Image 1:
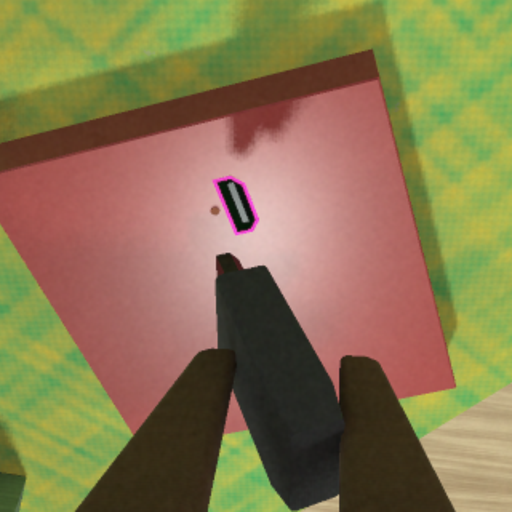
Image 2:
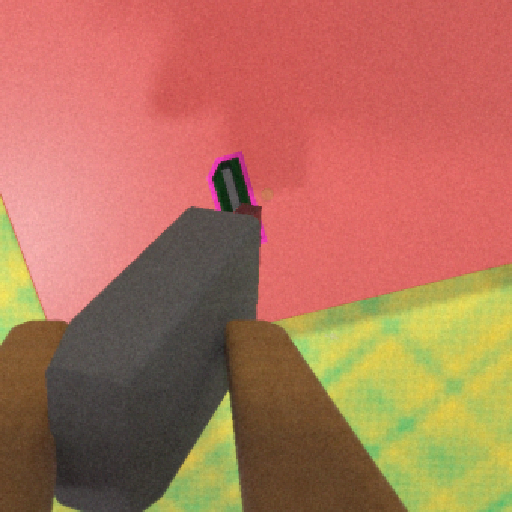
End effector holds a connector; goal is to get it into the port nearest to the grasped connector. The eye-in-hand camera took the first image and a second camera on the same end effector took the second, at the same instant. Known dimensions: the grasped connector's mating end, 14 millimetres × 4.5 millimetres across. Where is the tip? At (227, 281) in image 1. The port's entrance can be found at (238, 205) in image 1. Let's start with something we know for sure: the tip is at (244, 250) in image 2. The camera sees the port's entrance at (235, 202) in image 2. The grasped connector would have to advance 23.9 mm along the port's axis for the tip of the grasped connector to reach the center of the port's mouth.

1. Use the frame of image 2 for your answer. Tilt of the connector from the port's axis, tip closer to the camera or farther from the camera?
closer
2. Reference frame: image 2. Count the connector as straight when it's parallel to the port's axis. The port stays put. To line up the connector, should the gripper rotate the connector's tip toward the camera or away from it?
Rotate the tip 2.3° away from the camera.
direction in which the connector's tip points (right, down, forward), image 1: [-0.39, -0.41, 0.83]
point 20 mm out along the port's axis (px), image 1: (231, 266)
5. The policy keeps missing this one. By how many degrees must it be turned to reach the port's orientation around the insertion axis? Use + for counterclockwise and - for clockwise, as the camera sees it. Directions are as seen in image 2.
17.5°
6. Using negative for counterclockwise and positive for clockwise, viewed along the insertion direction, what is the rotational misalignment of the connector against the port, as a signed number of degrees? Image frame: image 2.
+17.5°
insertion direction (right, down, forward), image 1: [-0.03, -0.52, 0.86]
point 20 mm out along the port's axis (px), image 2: (239, 244)
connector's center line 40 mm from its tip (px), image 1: (303, 438)
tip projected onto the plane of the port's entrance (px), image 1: (236, 207)
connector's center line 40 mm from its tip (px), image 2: (113, 415)
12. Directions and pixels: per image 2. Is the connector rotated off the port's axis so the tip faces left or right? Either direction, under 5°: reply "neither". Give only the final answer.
right
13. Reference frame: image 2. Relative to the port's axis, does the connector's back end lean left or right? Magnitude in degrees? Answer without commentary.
left, 21.1°
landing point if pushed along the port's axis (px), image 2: (238, 199)
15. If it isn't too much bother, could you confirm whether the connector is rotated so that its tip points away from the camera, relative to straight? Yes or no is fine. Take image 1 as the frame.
Yes
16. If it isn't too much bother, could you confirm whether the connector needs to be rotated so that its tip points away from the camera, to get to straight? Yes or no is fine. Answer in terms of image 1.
No
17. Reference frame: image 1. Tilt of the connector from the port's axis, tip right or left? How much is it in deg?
left, 19.9°
